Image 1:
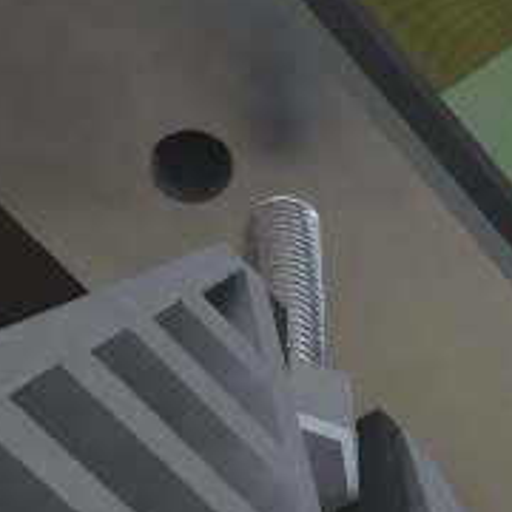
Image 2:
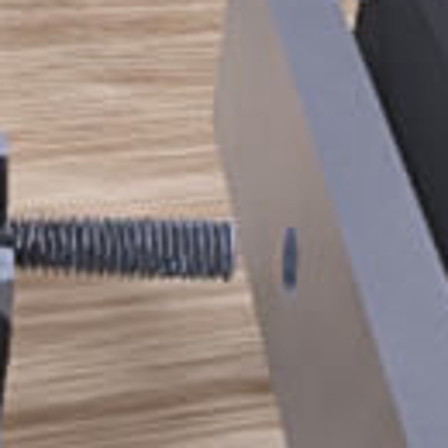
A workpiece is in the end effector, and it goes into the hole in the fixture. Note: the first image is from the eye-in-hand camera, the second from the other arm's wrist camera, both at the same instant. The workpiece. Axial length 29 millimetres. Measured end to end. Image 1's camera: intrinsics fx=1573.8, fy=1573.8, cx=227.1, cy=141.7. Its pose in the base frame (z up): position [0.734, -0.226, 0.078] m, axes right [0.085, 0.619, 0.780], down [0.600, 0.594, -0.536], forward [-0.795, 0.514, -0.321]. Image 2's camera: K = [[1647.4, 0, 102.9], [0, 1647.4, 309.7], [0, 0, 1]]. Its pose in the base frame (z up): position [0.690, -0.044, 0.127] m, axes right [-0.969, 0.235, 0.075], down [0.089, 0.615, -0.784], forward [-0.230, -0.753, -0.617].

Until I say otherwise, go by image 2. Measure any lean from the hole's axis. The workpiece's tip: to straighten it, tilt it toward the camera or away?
Away, by 2°.
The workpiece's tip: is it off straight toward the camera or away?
Toward, by 2°.
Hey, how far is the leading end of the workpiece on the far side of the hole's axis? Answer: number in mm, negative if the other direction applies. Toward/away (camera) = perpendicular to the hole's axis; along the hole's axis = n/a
-7
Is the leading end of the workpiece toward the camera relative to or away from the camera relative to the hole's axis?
Toward
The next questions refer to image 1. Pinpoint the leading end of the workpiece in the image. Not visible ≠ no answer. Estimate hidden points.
x=282, y=227
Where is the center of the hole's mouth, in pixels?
x=191, y=167
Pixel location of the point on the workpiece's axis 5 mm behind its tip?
x=282, y=262
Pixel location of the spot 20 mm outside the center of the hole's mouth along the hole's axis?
x=179, y=315
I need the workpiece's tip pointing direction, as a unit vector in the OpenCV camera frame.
[0.04, -0.48, 0.88]
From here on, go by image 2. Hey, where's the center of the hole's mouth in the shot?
x=290, y=260
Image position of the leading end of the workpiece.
x=231, y=250
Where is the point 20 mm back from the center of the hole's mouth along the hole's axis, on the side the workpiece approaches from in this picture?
x=83, y=257
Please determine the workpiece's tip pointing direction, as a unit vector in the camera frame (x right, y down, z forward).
[1.00, 0.03, 0.08]
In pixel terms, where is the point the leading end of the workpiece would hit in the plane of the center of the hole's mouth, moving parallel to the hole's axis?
x=307, y=252
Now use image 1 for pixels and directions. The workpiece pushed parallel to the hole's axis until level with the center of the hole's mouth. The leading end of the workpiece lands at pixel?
x=281, y=179
